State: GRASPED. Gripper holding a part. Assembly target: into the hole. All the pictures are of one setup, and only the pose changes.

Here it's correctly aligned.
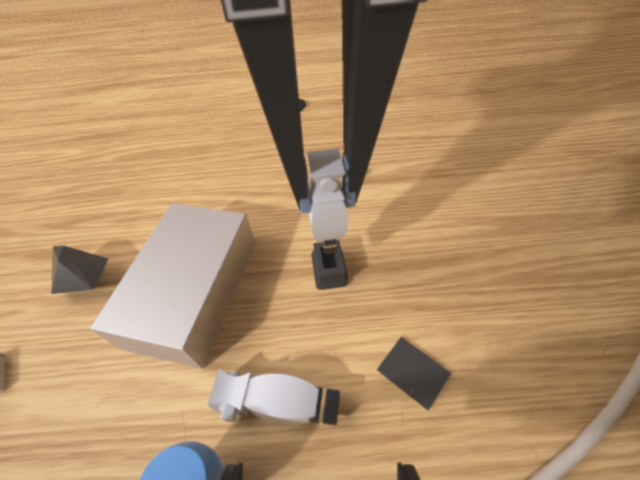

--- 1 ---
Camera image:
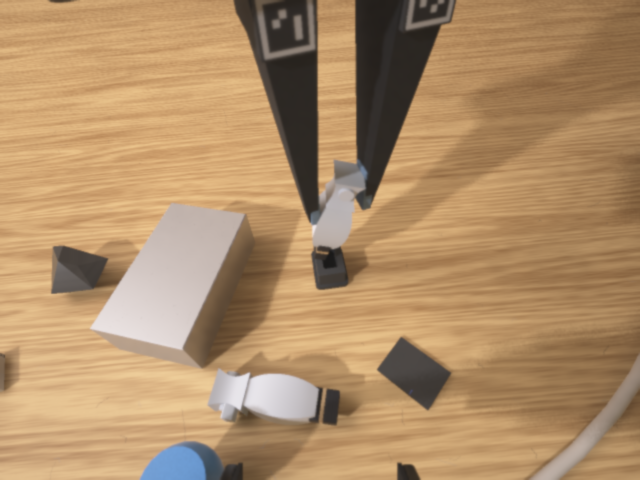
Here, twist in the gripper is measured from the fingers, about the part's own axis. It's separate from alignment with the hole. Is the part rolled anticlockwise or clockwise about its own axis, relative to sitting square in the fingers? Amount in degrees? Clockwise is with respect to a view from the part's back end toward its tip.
20 degrees clockwise
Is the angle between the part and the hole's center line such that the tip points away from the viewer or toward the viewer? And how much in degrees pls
2 degrees toward
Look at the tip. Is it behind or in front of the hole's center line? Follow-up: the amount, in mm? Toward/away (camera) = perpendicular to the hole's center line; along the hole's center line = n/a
2 mm behind
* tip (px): (319, 250)
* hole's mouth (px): (328, 256)

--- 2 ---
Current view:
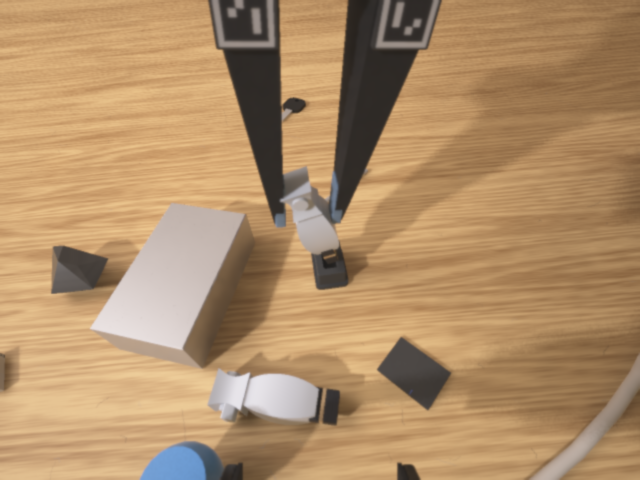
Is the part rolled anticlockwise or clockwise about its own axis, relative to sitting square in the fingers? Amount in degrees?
0 degrees
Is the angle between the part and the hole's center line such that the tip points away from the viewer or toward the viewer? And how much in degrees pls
1 degree away
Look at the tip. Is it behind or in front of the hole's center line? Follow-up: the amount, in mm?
2 mm in front
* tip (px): (331, 252)
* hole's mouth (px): (328, 256)

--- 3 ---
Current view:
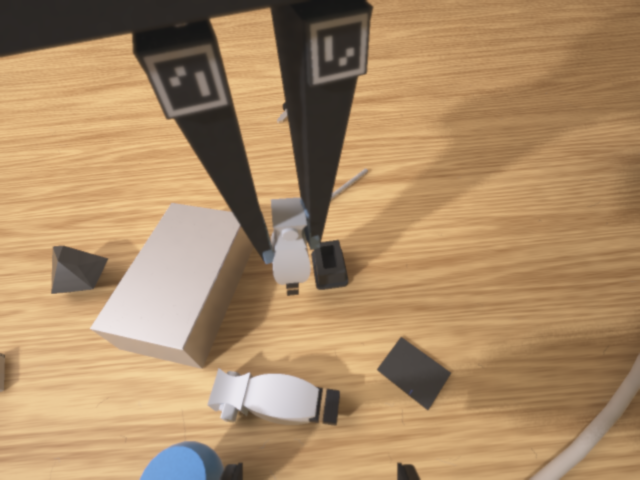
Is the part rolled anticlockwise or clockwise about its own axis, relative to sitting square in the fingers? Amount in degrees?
12 degrees clockwise
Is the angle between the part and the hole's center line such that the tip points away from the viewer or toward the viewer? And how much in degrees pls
2 degrees toward
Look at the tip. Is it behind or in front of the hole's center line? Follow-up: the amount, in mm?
17 mm in front
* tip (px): (291, 284)
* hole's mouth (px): (328, 256)

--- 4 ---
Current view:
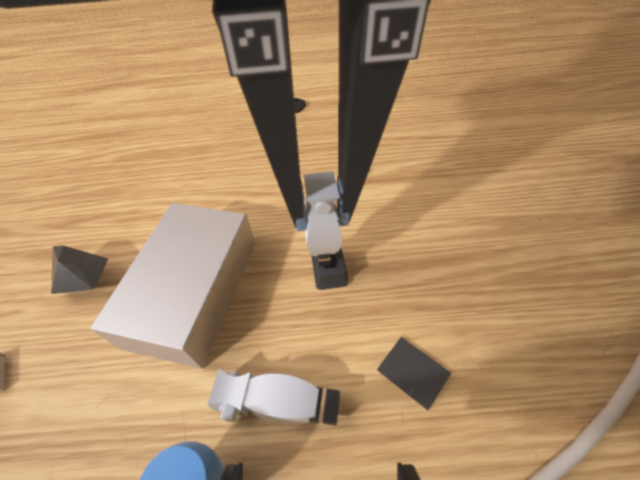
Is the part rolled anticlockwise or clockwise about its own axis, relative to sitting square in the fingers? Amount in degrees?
0 degrees
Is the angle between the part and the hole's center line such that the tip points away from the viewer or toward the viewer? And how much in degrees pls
2 degrees away
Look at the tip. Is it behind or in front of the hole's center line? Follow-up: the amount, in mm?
1 mm in front
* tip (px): (322, 256)
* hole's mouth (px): (328, 256)

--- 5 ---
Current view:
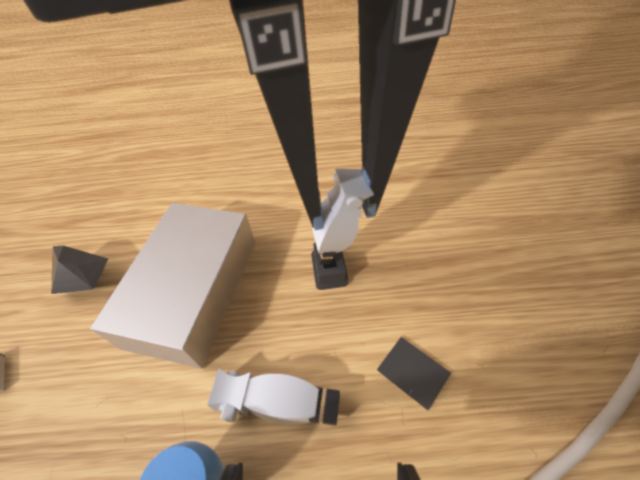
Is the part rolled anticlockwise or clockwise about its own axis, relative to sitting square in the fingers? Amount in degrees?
1 degree clockwise
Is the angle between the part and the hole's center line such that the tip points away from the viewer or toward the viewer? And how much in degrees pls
1 degree toward
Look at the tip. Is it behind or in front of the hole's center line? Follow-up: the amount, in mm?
1 mm in front
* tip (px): (321, 254)
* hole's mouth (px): (328, 256)

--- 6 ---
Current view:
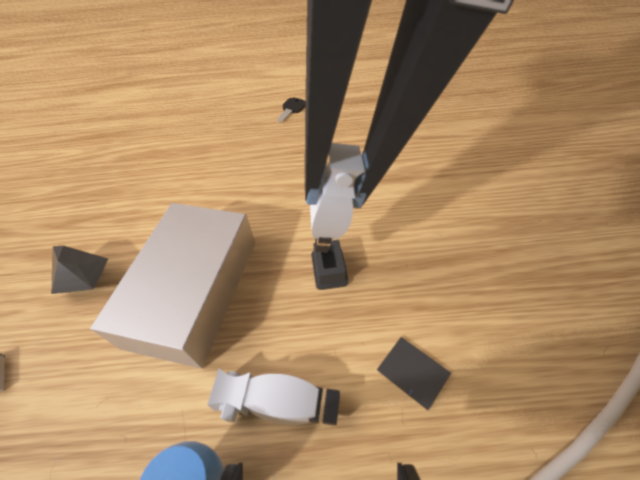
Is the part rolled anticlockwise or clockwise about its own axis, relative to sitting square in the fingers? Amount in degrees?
0 degrees
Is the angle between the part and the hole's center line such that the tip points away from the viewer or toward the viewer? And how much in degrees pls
1 degree toward
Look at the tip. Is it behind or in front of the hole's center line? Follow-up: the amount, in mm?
3 mm in front
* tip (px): (320, 242)
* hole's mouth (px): (328, 256)

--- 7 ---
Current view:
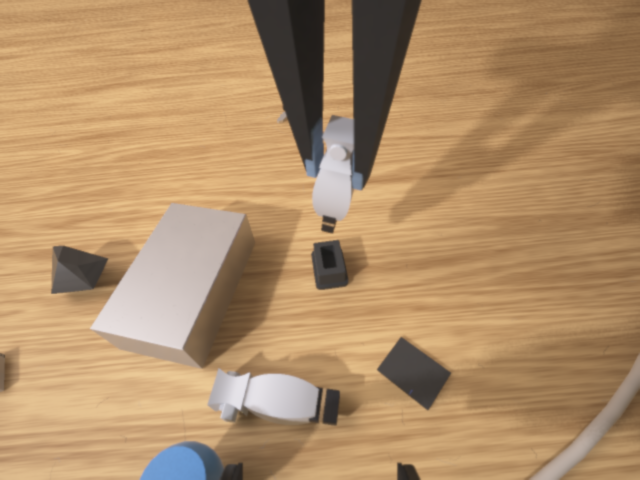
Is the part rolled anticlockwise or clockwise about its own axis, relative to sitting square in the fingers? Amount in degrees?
10 degrees anticlockwise
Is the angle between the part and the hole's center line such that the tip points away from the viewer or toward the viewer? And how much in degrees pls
1 degree toward
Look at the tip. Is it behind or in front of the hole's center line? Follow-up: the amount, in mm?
5 mm behind
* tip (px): (329, 223)
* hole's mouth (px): (328, 256)
